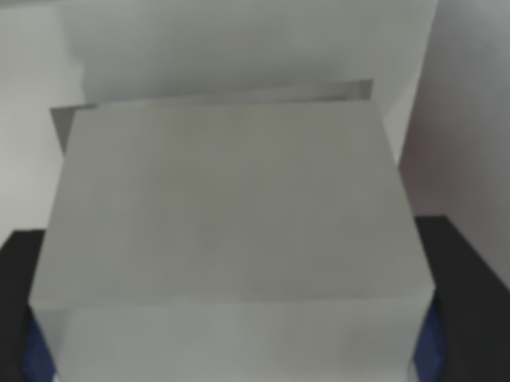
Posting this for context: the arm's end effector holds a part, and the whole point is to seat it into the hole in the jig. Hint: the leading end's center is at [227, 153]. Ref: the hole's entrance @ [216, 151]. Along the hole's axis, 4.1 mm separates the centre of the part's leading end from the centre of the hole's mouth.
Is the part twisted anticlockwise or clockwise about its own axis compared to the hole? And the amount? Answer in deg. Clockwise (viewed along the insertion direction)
0°
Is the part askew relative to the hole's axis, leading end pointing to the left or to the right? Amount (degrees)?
right, 4°
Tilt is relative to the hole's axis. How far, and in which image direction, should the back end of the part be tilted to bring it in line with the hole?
4° to the right
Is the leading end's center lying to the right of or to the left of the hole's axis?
right
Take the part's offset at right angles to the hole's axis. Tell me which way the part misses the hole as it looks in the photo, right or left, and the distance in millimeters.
Right, 1.7 millimeters
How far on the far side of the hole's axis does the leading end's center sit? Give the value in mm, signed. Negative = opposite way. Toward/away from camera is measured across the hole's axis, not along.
-4.1
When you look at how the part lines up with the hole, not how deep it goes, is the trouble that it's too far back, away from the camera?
No
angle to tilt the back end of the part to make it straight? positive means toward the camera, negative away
-4°
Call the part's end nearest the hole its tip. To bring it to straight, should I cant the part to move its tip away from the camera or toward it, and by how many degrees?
Tip toward the camera, 4°
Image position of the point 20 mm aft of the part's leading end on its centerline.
[231, 264]
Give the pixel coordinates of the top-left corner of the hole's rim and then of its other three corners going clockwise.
[48, 107], [373, 78], [354, 187], [80, 214]
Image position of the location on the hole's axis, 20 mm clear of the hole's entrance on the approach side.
[229, 261]
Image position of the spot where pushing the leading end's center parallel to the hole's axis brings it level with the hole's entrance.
[225, 133]
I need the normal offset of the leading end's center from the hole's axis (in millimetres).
4.4 mm
